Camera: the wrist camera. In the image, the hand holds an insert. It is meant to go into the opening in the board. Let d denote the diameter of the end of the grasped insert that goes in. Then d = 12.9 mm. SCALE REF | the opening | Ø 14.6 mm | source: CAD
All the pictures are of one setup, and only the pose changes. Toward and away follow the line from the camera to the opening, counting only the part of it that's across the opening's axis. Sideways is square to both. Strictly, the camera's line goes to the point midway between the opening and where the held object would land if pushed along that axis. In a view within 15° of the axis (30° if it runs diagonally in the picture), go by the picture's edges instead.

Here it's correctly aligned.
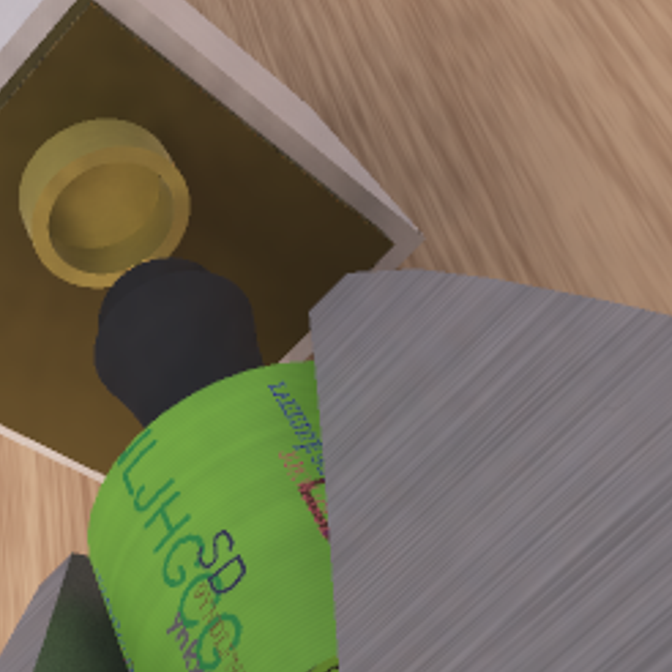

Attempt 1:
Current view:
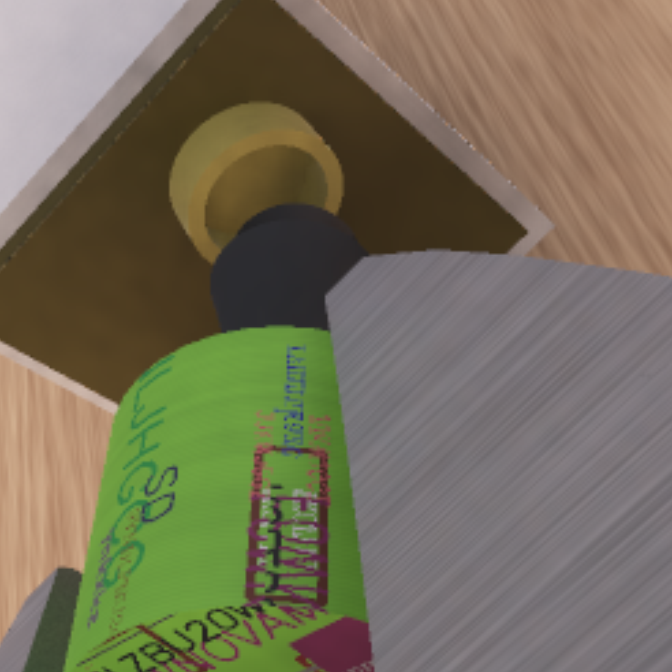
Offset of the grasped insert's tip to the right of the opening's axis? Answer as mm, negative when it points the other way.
-0.6

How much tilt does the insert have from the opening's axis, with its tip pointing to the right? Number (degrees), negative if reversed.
22
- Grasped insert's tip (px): x=295, y=253
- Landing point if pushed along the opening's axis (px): x=247, y=186

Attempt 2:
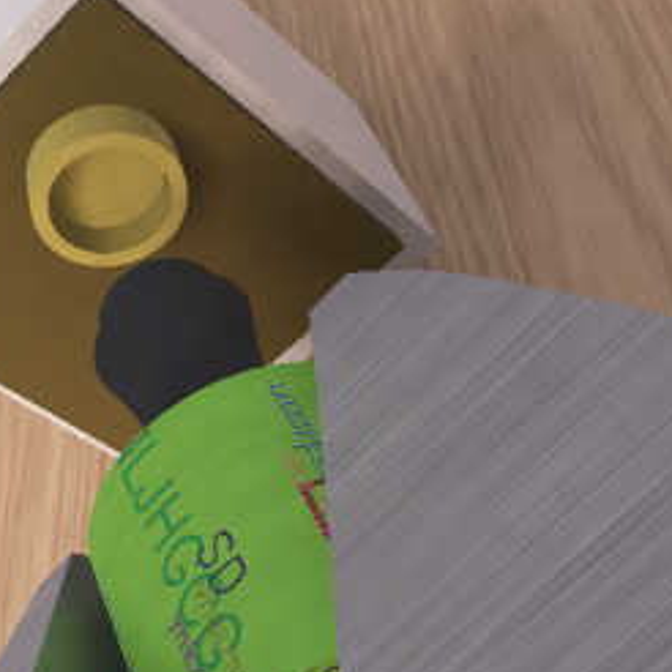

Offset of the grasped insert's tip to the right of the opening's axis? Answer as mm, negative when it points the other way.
2.1

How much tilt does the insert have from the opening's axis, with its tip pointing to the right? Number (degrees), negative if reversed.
-8
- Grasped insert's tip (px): x=158, y=308
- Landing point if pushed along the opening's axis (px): x=125, y=187

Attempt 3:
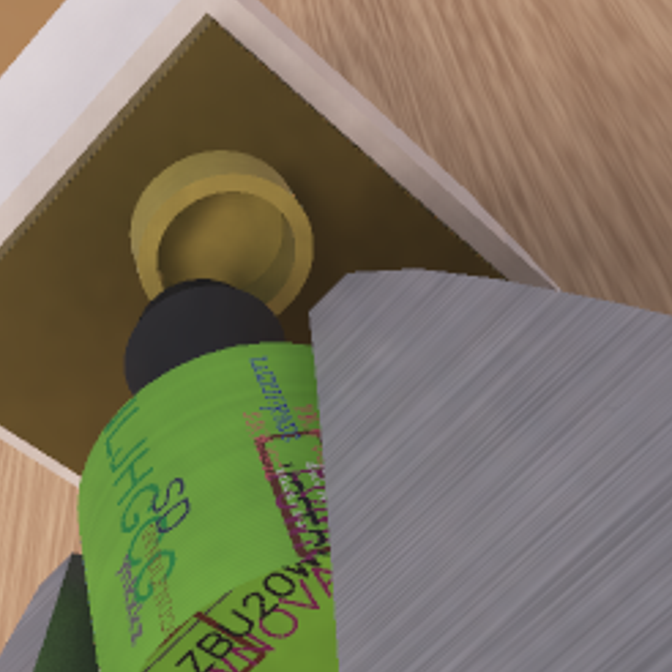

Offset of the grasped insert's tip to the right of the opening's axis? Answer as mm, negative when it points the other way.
-5.8

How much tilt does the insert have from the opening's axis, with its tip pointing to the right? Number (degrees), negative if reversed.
0

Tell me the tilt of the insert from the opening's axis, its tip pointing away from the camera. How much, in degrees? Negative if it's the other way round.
0
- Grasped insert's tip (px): x=196, y=331
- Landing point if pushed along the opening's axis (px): x=192, y=319

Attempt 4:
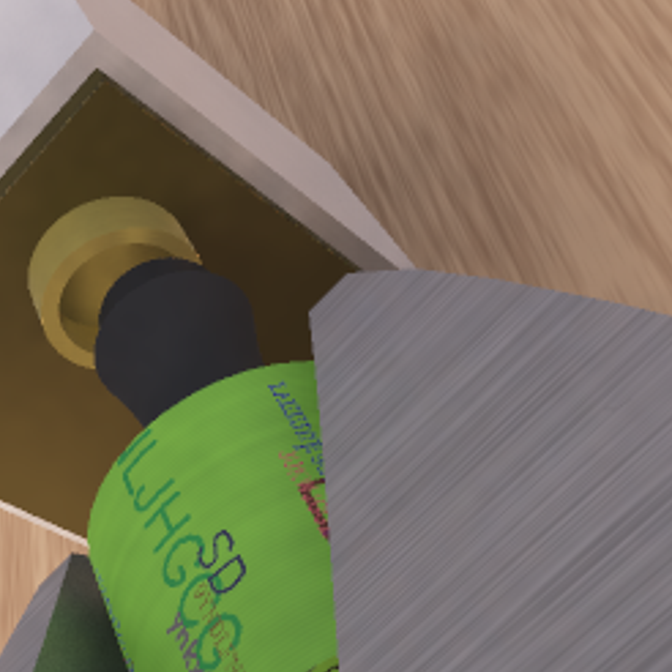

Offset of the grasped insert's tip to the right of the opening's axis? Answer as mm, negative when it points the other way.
2.7

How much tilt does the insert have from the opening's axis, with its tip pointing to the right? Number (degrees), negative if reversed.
0

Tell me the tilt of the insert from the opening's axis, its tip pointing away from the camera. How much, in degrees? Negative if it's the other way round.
-1
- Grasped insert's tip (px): x=158, y=308
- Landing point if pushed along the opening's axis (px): x=137, y=267

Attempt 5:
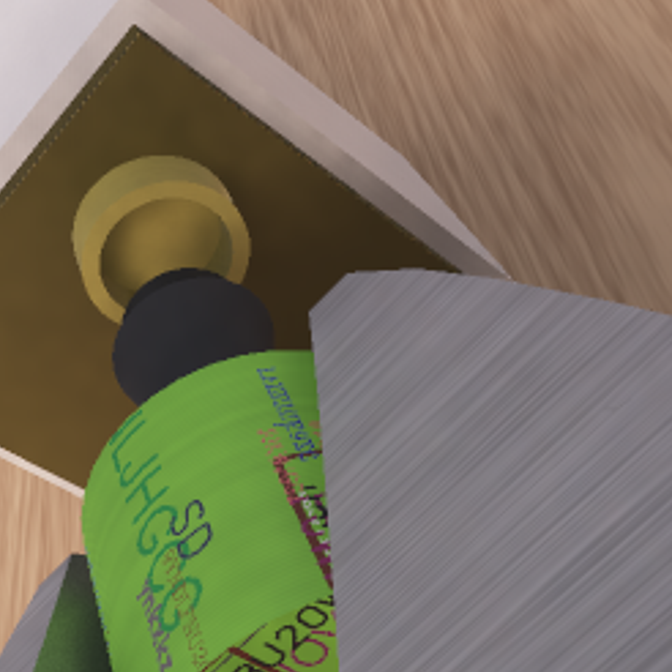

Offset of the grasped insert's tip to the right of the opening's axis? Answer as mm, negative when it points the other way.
-1.0

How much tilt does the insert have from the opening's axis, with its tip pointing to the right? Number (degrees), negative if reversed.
0

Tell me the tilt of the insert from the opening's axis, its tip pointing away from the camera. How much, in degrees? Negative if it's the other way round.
0
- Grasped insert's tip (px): x=181, y=319
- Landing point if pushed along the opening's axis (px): x=165, y=280

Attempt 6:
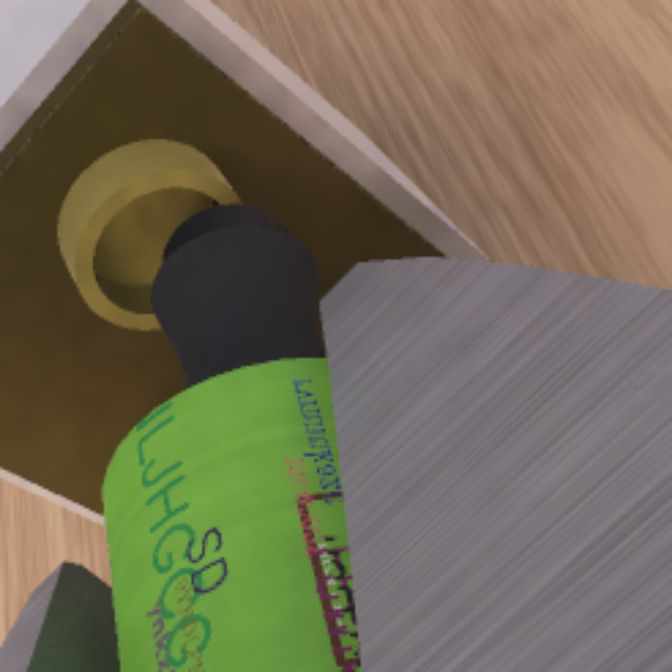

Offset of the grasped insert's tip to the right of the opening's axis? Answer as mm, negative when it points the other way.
5.2

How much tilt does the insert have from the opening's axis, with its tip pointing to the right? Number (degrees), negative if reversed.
14

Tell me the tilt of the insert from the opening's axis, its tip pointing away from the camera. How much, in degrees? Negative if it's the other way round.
-3
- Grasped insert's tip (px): x=226, y=251
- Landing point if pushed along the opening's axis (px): x=220, y=243
